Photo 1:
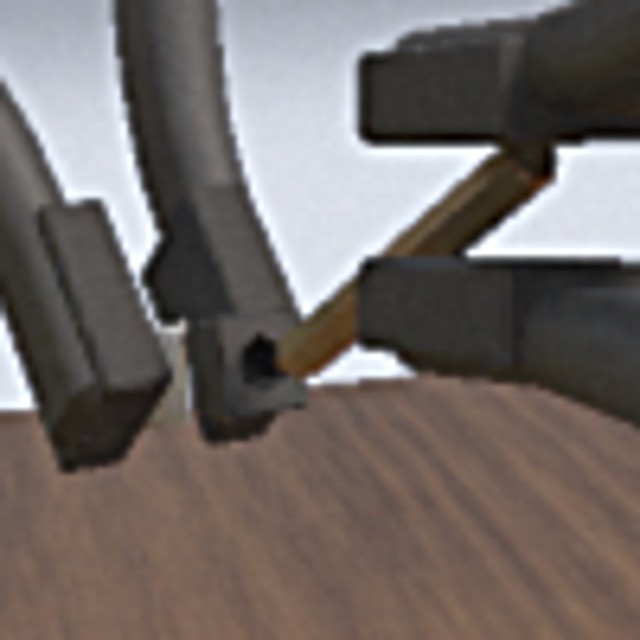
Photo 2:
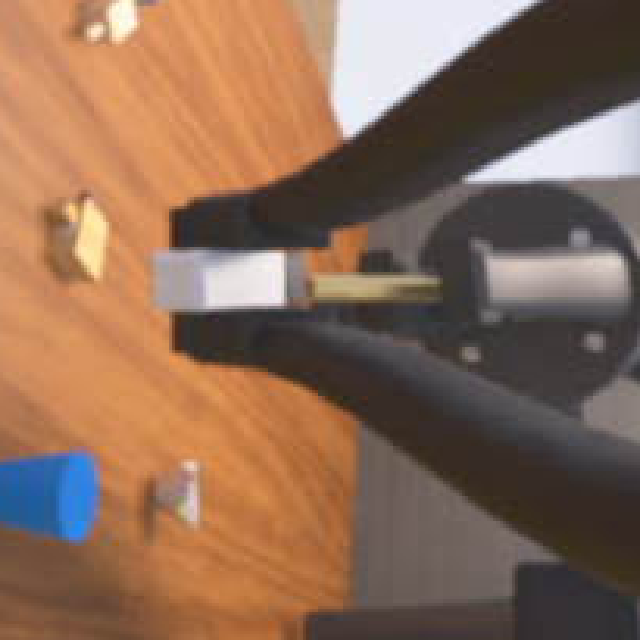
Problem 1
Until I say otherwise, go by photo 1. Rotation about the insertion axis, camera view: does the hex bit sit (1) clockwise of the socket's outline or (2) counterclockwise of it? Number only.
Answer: 1
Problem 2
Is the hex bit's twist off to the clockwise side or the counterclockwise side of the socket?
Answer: clockwise
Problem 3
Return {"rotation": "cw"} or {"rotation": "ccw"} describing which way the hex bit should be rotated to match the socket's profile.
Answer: {"rotation": "ccw"}
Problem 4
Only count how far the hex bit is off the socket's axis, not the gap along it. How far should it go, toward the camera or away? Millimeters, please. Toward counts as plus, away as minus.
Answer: -2 mm
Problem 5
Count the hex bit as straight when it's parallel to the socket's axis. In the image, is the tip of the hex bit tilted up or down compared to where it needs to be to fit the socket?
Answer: down
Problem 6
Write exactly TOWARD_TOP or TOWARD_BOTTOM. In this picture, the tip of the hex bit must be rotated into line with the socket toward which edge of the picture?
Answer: TOWARD_TOP
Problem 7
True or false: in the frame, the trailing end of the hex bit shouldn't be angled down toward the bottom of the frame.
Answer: False
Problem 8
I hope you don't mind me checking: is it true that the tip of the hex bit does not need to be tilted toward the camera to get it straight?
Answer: No
